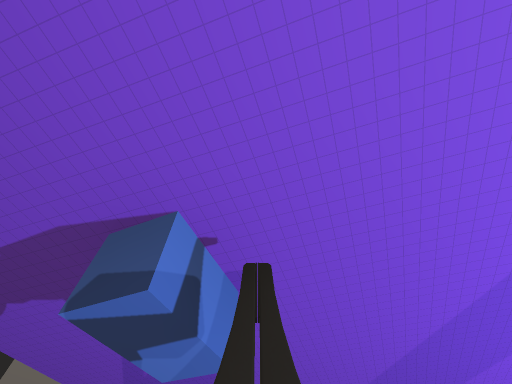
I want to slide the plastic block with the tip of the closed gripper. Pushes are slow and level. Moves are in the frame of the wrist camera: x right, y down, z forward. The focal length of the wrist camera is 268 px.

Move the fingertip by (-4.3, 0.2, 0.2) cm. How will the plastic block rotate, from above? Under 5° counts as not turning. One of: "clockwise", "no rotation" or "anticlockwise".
anticlockwise

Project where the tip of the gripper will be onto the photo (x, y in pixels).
(160, 269)

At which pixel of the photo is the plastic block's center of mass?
(169, 300)

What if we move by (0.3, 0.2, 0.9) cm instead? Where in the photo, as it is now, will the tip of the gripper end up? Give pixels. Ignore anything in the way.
(263, 264)

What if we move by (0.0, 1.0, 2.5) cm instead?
(257, 271)

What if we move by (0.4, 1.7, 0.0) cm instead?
(267, 305)

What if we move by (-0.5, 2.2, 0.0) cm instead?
(246, 314)

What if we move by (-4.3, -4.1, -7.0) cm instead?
(19, 145)

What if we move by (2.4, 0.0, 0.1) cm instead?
(310, 264)

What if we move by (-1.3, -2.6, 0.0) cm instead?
(227, 207)

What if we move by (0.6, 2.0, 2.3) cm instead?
(268, 291)
